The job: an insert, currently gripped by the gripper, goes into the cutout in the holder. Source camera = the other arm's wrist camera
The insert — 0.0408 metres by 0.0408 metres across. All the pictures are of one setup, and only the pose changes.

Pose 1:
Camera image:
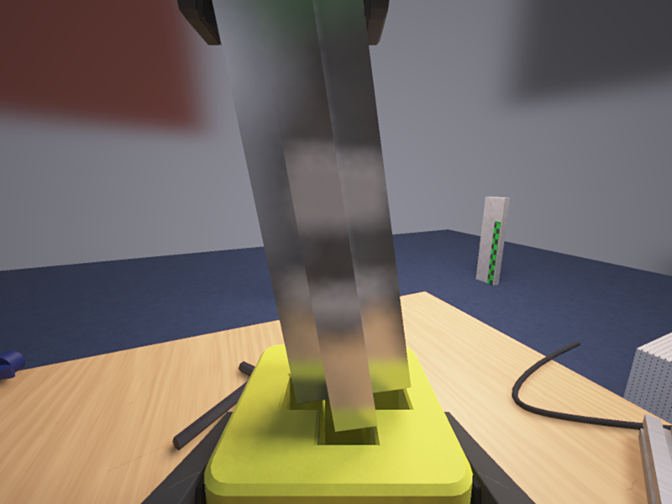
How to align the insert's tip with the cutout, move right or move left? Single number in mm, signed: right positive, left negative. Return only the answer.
-3.2

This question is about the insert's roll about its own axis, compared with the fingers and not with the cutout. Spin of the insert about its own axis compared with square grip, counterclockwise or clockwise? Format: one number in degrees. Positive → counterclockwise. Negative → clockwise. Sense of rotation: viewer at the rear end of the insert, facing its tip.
0

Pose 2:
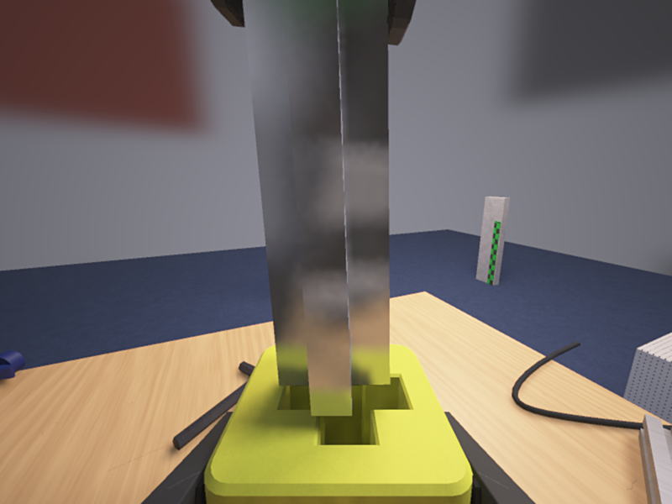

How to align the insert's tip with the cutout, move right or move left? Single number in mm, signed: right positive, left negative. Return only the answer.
3.8

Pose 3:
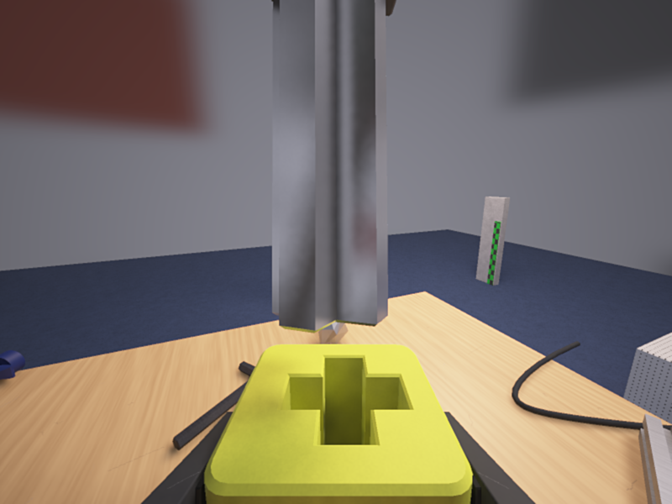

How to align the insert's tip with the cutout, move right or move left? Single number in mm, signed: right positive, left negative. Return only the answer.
6.1

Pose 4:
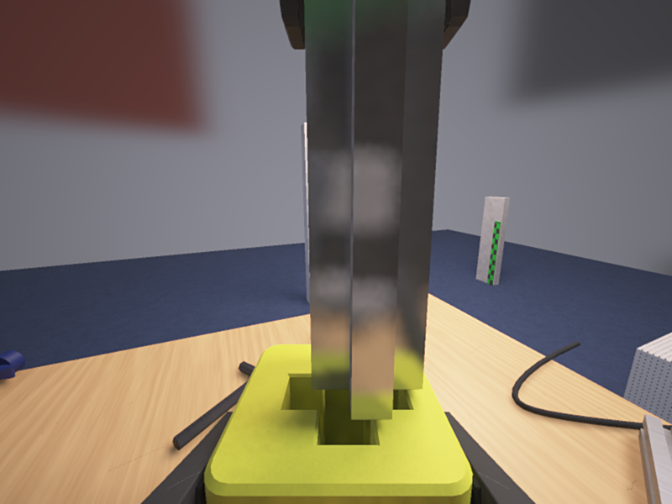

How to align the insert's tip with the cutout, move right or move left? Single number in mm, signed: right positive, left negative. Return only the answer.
-7.9

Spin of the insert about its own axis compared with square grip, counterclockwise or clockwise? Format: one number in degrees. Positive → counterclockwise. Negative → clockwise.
0

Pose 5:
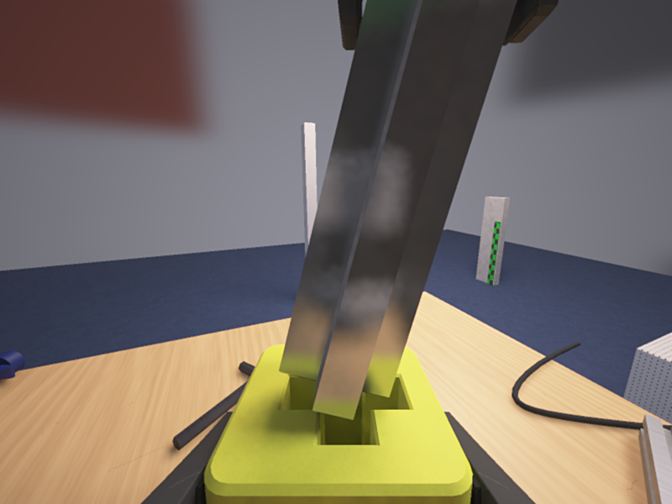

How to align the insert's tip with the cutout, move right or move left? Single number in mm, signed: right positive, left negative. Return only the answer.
4.2

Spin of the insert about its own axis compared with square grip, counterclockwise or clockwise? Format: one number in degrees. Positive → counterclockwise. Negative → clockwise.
4

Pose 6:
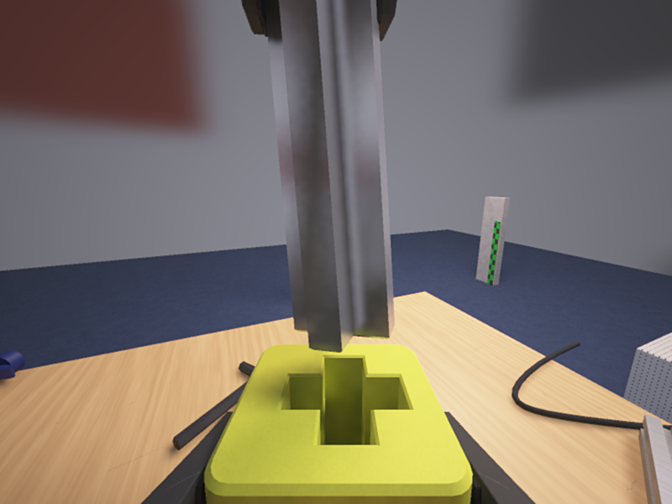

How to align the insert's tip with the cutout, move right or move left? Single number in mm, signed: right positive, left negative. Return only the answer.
0.3

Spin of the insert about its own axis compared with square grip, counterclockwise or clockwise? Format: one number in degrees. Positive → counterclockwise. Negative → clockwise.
-26
